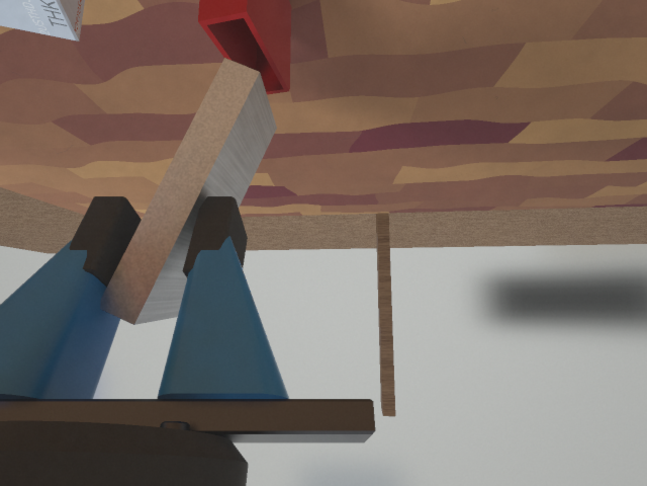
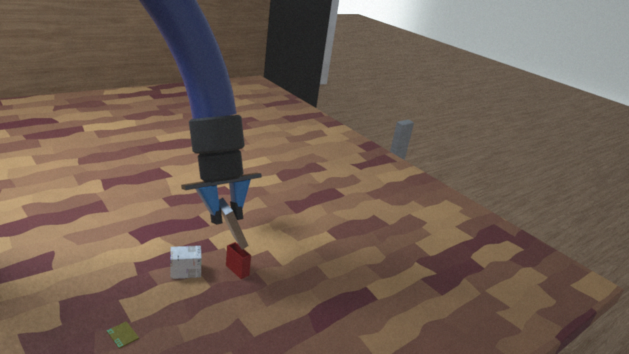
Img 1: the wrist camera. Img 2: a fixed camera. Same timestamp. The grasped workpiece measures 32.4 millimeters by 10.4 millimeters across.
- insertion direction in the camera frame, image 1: [0.00, -0.98, 0.18]
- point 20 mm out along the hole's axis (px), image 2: (239, 238)
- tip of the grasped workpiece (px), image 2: (240, 240)
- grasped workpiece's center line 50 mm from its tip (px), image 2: (229, 217)
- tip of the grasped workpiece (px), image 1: (254, 97)
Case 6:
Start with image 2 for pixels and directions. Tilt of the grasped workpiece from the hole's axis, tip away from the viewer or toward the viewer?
away
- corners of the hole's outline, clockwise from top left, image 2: (228, 245), (235, 242), (249, 254), (243, 257)
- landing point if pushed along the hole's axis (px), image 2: (239, 248)
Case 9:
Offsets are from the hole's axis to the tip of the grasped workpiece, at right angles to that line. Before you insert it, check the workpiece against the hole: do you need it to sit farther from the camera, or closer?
Closer
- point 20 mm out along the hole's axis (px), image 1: (247, 117)
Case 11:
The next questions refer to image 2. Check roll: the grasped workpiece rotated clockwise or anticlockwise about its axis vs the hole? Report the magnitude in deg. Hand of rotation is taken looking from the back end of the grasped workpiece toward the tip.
clockwise, 13°
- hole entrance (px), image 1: (250, 61)
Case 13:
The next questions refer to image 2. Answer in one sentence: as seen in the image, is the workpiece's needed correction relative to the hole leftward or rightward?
Its needed correction is leftward.
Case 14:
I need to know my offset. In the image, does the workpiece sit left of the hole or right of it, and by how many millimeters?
Right of it, 1.2 mm
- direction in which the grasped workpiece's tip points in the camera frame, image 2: [0.19, 0.72, 0.66]
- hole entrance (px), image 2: (239, 250)
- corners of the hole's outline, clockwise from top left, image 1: (206, 25), (243, 17), (283, 89), (255, 93)
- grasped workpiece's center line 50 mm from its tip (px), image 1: (183, 241)
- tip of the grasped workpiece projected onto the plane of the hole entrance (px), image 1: (256, 57)
